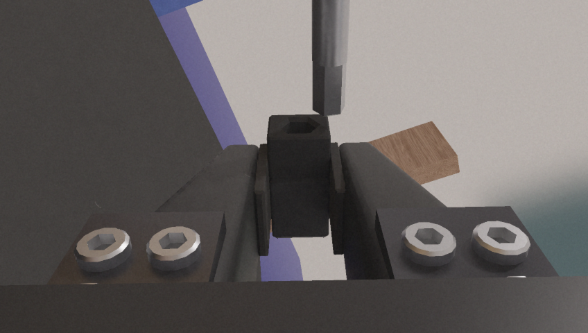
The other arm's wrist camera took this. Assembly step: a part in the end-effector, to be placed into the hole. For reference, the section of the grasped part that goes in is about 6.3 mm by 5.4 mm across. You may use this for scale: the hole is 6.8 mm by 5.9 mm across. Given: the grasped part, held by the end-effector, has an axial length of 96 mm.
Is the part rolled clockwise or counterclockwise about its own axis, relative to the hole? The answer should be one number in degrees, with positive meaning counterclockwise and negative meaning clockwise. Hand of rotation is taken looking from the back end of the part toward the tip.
11
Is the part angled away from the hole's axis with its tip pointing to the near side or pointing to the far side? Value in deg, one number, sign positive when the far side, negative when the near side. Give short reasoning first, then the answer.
Tip at (328, 109)
10 mm back along its center line: (329, 59)
If it were straight, that would be at (329, 57)
The difference has a component of 1.6 px to the near side
At about 1.73 px/mm, that's 1.6 / 1.73 = 0.9 mm
Its back end leans asin(0.9 / 10) = 5° that way, so its tip points to the far side
Answer: 5
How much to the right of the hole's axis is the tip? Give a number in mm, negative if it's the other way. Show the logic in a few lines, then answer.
Tip at (328, 109), hole at (298, 125)
Gap along the axis ≈ 2.9 mm
Pushed straight in, it lands at (328, 123)
Its miss has a component of 29.9 px right
Scale that way ≈ 5.23 px/mm
Offset = 29.9 / 5.23 = 5.7 mm
Answer: 5.7
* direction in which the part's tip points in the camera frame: [0.02, 0.81, 0.58]
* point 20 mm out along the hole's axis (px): (296, 17)
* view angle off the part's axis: 61°
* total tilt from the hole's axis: 5°
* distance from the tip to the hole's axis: 5.7 mm
